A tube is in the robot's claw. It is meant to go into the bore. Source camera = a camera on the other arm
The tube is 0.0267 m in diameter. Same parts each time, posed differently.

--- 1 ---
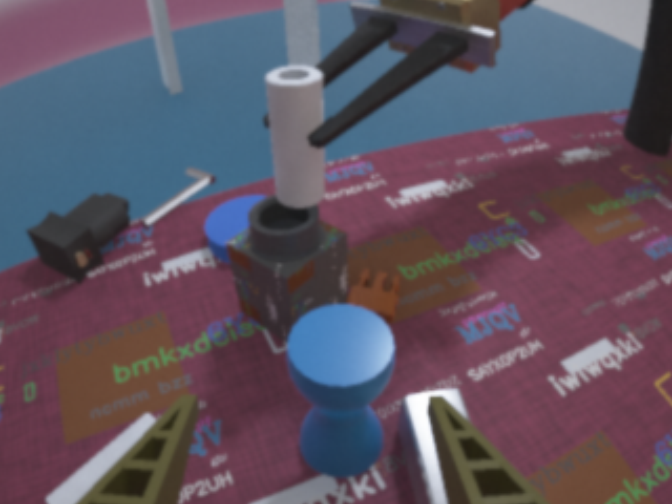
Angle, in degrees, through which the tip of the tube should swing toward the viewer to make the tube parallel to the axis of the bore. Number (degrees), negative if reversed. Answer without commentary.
1
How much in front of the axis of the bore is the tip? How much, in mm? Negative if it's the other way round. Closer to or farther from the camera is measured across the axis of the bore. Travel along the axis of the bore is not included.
-9
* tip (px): (300, 193)
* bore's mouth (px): (283, 212)

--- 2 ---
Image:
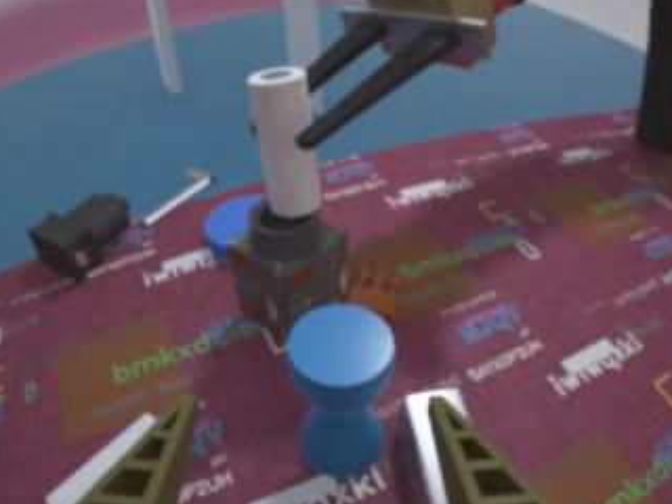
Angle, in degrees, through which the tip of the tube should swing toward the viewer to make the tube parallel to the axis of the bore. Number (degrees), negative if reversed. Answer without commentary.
-4
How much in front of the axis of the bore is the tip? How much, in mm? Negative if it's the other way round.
6
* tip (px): (296, 203)
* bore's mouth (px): (283, 212)

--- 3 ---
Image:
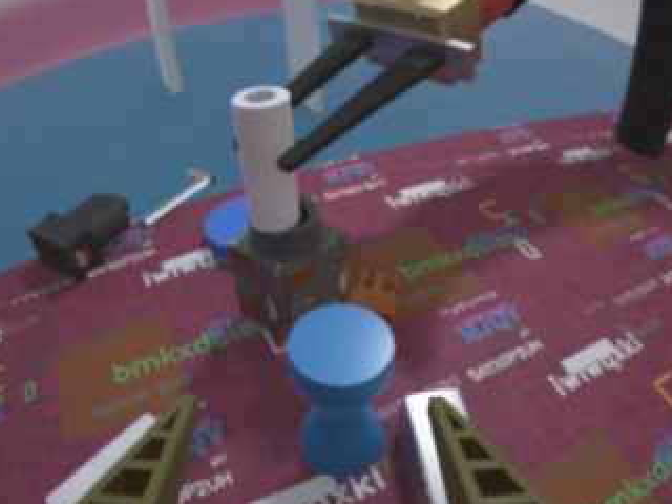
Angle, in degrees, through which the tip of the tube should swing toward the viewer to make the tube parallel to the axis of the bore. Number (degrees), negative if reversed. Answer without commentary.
0
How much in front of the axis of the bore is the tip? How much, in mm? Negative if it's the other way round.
4
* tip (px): (274, 217)
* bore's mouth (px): (283, 212)

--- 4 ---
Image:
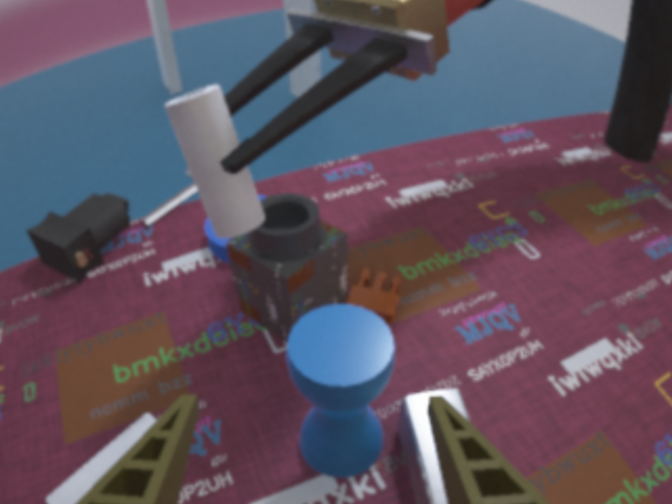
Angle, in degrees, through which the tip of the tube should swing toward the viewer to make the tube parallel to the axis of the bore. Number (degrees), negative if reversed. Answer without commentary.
-15
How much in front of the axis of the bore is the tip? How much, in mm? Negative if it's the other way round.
18
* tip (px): (240, 225)
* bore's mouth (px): (283, 212)

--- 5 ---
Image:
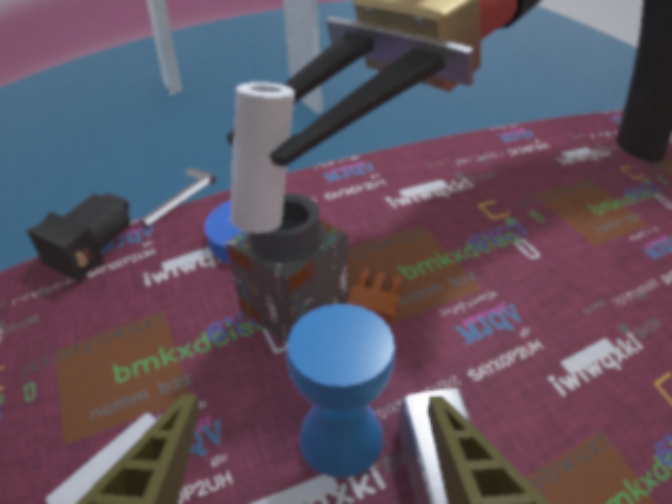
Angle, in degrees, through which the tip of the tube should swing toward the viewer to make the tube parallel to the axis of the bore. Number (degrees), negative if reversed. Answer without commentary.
-7
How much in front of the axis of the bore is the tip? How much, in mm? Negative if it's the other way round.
9
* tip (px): (255, 220)
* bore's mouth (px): (283, 212)

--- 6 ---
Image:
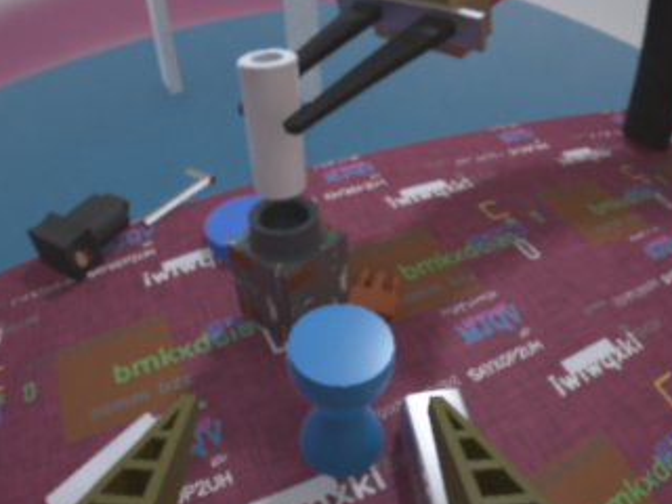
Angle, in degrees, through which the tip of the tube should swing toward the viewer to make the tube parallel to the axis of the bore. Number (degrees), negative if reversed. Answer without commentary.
0
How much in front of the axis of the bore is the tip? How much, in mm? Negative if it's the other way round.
0
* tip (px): (280, 185)
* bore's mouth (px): (283, 212)

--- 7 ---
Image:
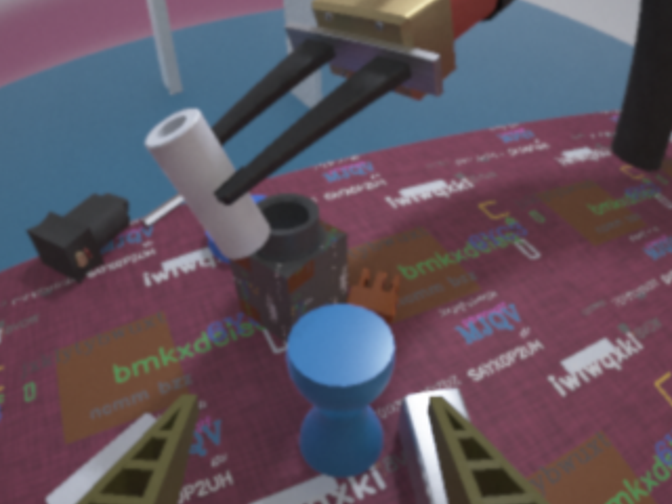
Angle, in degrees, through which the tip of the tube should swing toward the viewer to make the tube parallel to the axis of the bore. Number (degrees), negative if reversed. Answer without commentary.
1
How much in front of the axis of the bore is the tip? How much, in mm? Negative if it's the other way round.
26
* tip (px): (245, 238)
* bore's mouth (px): (283, 212)

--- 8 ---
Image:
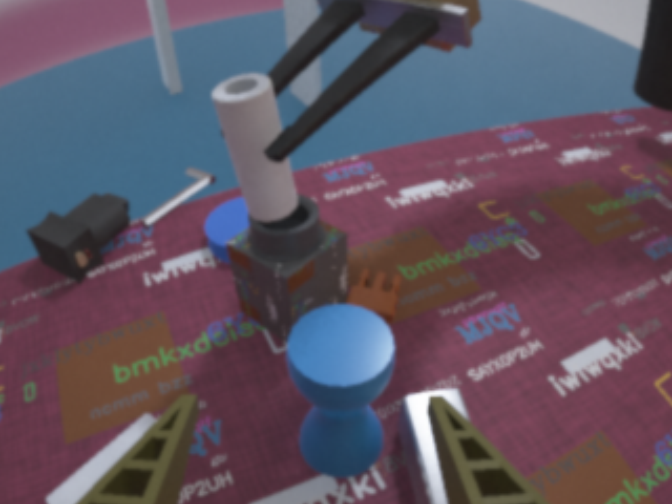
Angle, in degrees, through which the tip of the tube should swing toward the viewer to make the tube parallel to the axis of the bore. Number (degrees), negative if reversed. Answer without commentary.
5
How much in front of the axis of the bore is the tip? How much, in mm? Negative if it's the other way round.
5
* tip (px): (272, 204)
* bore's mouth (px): (283, 212)
